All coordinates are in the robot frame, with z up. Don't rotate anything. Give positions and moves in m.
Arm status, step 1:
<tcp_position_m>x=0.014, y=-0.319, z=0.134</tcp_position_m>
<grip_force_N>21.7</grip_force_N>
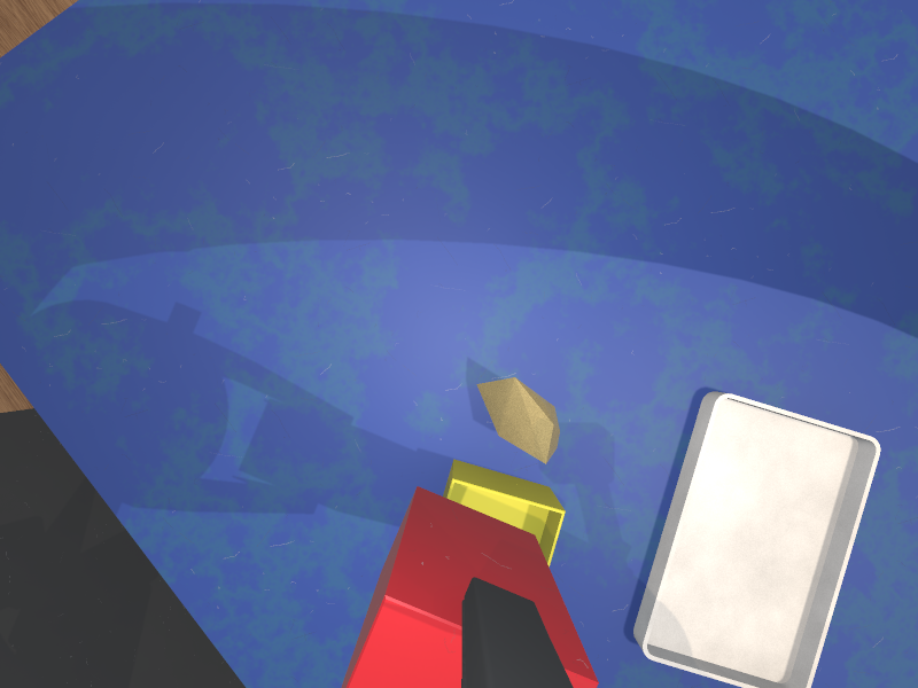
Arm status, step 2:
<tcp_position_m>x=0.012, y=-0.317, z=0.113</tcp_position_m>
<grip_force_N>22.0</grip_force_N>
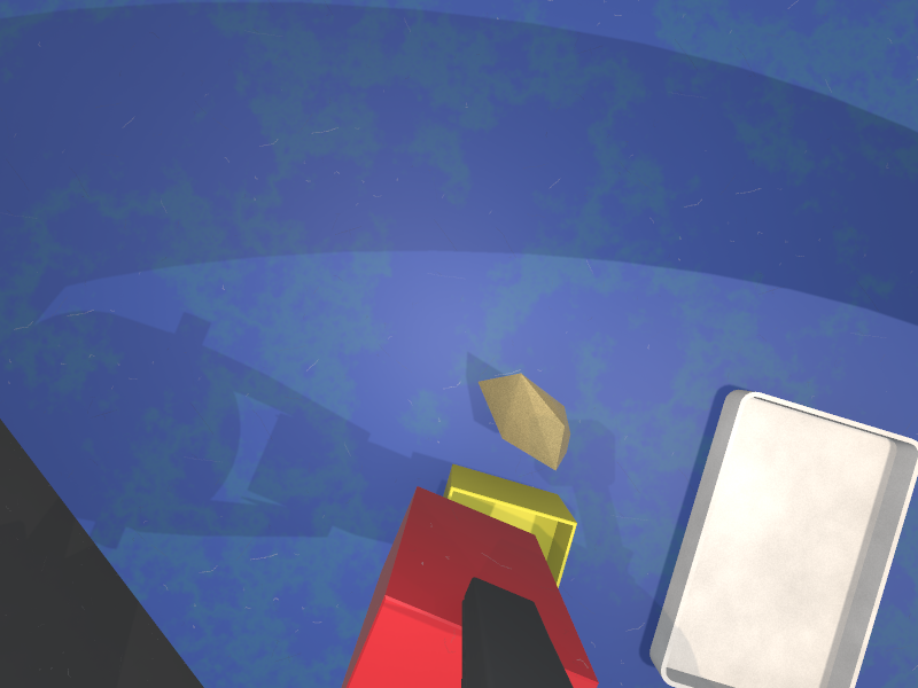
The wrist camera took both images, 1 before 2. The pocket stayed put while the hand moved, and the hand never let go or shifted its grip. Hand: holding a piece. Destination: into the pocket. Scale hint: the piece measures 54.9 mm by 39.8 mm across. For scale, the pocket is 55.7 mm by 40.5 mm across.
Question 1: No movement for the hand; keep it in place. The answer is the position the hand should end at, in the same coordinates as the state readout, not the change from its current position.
x=0.012, y=-0.317, z=0.113
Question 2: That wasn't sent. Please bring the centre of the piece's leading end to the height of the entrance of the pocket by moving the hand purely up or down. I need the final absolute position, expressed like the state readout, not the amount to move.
x=0.012, y=-0.317, z=0.107
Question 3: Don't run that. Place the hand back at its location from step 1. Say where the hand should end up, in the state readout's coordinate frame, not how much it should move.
x=0.014, y=-0.319, z=0.134
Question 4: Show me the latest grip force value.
22.0 N
